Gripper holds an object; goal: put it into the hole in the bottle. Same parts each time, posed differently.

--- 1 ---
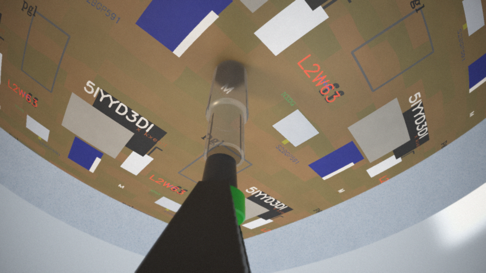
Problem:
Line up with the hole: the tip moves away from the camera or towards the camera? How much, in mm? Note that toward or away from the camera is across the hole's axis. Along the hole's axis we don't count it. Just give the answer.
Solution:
towards, 3.6 mm
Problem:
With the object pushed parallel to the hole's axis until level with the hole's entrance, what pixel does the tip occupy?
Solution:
(221, 160)
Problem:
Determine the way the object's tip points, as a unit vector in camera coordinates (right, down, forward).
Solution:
[0.00, -0.72, 0.69]

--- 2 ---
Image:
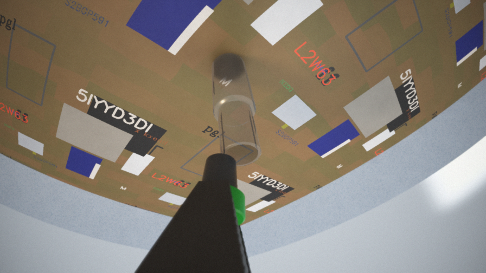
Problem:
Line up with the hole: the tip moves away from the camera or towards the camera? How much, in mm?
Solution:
towards, 0.5 mm
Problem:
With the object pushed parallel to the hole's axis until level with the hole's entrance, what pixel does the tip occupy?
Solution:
(220, 158)
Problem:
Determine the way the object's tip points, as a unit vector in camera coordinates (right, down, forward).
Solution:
[0.00, -0.72, 0.69]

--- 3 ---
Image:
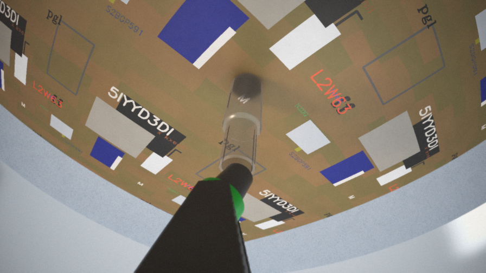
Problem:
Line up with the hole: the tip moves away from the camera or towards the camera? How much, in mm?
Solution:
away, 6.2 mm
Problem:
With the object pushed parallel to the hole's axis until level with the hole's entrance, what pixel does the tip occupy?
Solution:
(240, 162)
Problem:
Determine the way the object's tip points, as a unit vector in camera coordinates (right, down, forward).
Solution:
[0.42, -0.43, 0.80]

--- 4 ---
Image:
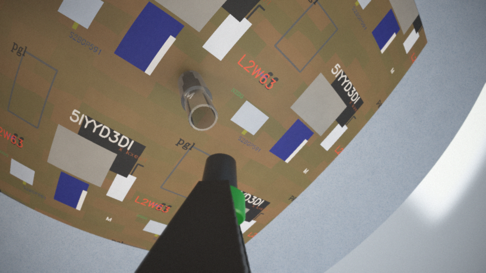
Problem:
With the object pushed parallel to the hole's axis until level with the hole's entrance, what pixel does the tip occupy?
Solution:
(203, 117)
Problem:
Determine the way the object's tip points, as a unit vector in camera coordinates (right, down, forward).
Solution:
[0.00, -0.72, 0.69]

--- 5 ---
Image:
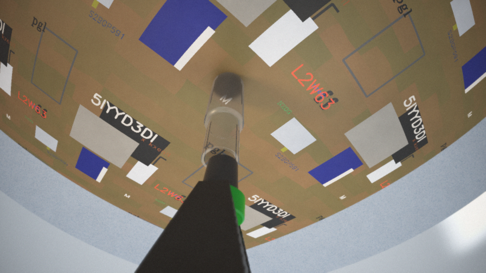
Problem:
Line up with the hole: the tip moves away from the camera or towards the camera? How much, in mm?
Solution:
away, 5.9 mm
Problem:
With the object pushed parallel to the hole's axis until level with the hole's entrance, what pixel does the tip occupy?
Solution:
(223, 155)
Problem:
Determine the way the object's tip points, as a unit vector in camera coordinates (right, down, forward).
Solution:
[0.04, -0.69, 0.72]

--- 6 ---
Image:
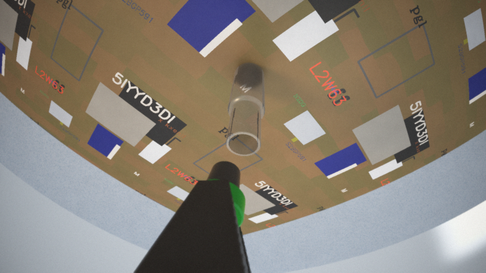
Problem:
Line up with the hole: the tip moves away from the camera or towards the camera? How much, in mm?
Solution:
away, 0.9 mm
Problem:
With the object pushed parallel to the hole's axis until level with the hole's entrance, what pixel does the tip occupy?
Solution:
(230, 142)
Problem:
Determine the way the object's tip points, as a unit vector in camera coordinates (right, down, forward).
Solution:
[0.09, -0.49, 0.87]

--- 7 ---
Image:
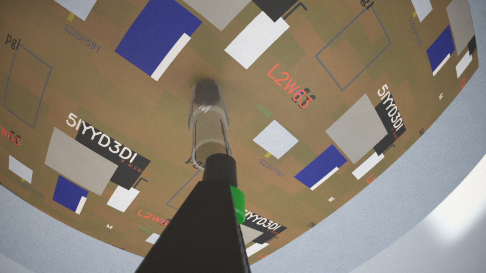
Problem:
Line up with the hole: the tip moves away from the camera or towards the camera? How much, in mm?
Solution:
towards, 3.2 mm
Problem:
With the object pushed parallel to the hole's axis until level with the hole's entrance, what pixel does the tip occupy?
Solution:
(220, 158)
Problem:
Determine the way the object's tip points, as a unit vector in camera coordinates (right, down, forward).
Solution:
[0.00, -0.72, 0.69]

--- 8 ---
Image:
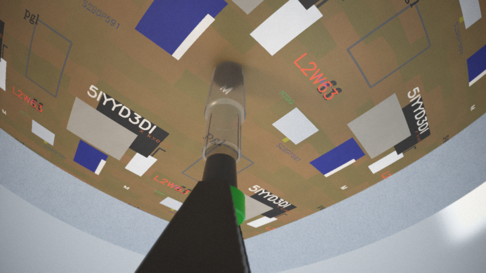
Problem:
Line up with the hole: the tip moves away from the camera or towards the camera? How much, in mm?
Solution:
0.0 mm
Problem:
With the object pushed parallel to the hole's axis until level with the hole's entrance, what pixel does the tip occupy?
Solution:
(221, 155)
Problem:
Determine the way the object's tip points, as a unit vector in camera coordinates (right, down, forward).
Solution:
[0.00, -0.72, 0.69]
